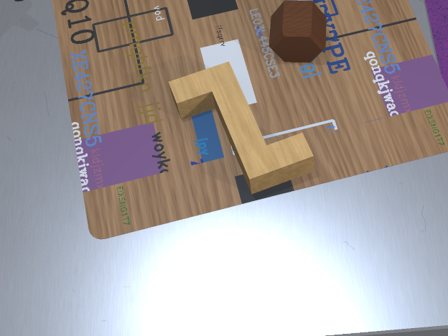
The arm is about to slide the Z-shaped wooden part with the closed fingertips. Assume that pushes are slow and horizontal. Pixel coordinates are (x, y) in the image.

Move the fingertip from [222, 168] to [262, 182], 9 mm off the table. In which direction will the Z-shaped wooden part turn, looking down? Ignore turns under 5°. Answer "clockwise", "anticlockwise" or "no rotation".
anticlockwise
